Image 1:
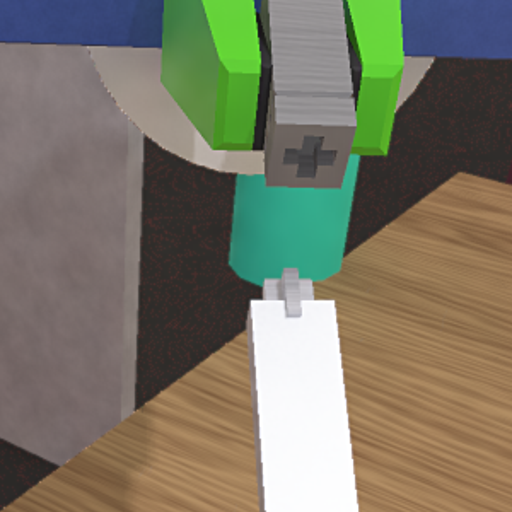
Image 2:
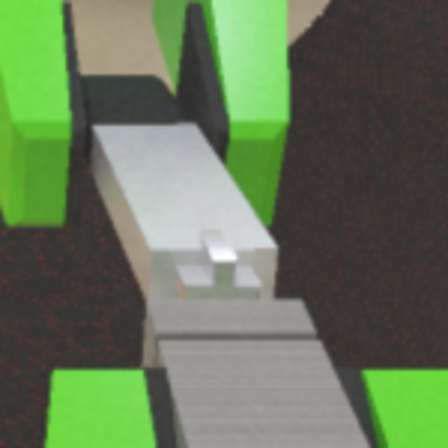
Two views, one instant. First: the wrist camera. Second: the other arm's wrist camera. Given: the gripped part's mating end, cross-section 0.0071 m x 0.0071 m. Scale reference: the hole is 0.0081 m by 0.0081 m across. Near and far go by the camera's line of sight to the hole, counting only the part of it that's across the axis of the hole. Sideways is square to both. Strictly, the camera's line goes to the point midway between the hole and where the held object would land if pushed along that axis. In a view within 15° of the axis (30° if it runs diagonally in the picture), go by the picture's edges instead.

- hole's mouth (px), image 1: (309, 157)
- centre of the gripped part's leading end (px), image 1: (286, 283)
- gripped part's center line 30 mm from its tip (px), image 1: (302, 458)
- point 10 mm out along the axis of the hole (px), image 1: (313, 203)
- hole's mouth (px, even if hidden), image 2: (217, 369)
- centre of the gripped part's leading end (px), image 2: (222, 295)
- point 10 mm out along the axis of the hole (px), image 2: (200, 318)
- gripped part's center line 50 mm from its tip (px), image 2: (143, 147)
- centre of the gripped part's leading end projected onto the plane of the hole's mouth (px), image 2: (264, 408)
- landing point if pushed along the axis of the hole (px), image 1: (280, 174)
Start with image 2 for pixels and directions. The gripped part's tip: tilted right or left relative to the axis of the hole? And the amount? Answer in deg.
right, 3.0°
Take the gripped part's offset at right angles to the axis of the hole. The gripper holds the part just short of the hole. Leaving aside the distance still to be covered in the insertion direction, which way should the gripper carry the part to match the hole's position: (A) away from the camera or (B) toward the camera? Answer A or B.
B
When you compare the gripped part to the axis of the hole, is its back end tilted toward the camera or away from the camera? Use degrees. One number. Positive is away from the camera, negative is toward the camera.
2.4
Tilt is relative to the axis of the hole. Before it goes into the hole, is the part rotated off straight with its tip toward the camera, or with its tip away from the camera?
It's rotated with its tip toward the camera.
